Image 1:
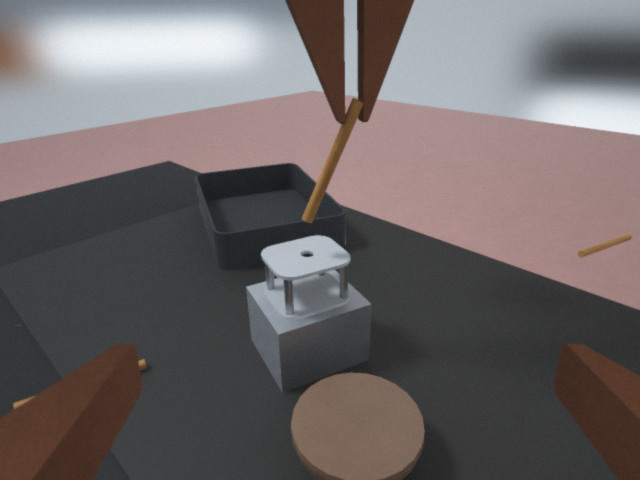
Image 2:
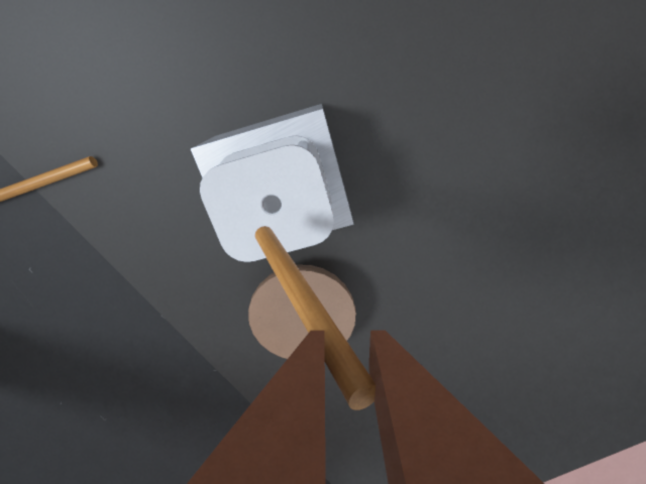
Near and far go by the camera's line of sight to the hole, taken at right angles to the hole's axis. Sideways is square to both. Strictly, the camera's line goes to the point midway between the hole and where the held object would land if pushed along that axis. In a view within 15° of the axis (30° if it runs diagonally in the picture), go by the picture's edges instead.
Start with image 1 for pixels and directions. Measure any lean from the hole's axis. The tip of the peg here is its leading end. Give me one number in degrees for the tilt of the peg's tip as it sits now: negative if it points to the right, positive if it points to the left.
+23°
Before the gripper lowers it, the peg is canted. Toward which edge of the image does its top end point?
Right
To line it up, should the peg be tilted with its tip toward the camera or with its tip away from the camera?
Tilt it 2° with its tip toward the camera.
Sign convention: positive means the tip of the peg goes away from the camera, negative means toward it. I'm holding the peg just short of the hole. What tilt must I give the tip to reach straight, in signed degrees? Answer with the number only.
-2
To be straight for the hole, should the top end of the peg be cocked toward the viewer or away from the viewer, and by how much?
Away from the viewer, 2°
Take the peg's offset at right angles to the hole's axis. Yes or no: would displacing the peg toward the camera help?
No
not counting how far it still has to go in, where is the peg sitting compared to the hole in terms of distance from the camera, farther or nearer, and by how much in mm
nearer, 3.1 mm
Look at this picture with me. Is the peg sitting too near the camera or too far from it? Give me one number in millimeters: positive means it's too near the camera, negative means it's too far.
+3.1 mm
